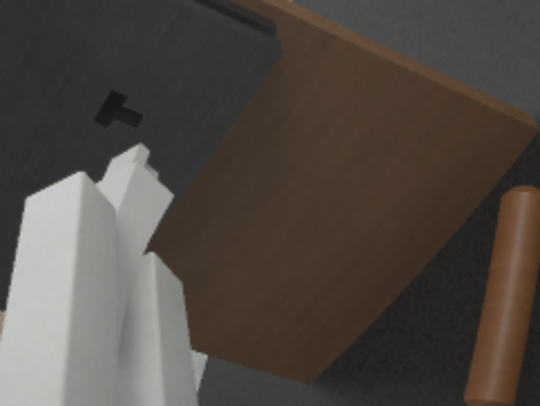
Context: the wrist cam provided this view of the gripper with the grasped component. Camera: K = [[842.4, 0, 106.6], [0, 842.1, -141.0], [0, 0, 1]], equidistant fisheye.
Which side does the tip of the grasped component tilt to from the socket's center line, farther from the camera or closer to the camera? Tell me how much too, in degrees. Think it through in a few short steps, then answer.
Tip at (140, 163)
10 mm back along its center line: (123, 204)
If it were straight, that would be at (138, 202)
The difference has a component of 4.0 px farther from the camera
At about 4.86 px/mm, that's 4.0 / 4.86 = 0.8 mm
Its back end leans asin(0.8 / 10) = 5° that way, so its tip points closer to the camera
=> closer, 5°

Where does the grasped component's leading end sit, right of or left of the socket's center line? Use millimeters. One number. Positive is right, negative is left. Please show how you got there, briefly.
Tip at (140, 163), socket at (121, 114)
Gap along the axis ≈ 14.8 mm
Pushed straight in, it lands at (141, 113)
Its miss has a component of 20.3 px right
Scale that way ≈ 5.62 px/mm
Offset = 20.3 / 5.62 = 3.6 mm
=> 3.6

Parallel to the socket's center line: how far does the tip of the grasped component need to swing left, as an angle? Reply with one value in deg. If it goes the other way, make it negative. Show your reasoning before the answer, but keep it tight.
Tip at (140, 163)
10 mm back along its center line: (123, 204)
If it were straight, that would be at (138, 202)
The difference has a component of 14.8 px left
At about 6.54 px/mm, that's 14.8 / 6.54 = 2.3 mm
Its back end leans asin(2.3 / 10) = 13° that way, so its tip points right
=> 13

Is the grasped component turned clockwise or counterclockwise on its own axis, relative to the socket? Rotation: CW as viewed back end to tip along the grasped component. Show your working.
Across its tip, its midline runs from (126, 150) to (153, 176)
Matched to the socket, that would run from (122, 153) to (158, 173)
So it's rolled about 19° clockwise
=> clockwise
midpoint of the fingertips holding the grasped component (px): (107, 245)
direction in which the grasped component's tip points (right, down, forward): [0.28, -0.35, 0.89]
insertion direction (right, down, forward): [0.05, -0.29, 0.96]
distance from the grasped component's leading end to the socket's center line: 3.6 mm
